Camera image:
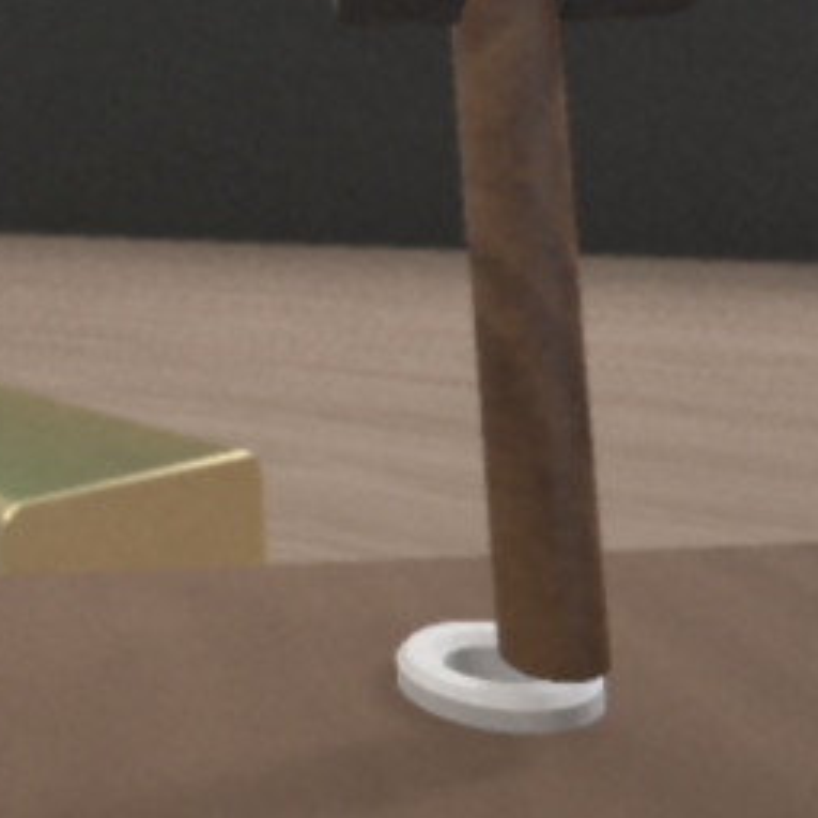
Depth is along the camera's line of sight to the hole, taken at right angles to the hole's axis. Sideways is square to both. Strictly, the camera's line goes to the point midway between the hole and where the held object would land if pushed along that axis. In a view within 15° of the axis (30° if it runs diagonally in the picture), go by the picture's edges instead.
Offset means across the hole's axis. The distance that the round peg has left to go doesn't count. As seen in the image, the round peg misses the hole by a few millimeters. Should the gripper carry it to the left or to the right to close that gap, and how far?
To the left, 2.1 mm

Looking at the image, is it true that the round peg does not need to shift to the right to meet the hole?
Yes

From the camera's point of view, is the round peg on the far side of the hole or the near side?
The near side
